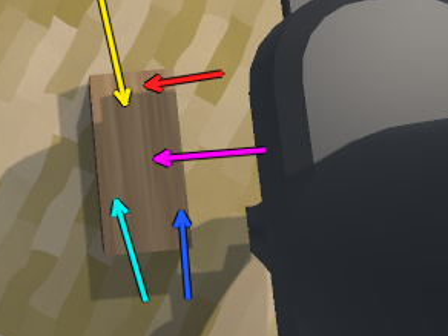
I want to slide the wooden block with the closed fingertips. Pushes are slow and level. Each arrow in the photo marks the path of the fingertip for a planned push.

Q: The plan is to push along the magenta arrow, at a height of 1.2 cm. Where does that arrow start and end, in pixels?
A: From (263, 150) to (156, 159)

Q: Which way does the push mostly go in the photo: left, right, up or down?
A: left

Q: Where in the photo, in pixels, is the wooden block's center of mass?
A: (137, 160)

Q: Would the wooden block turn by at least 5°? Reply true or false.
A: false
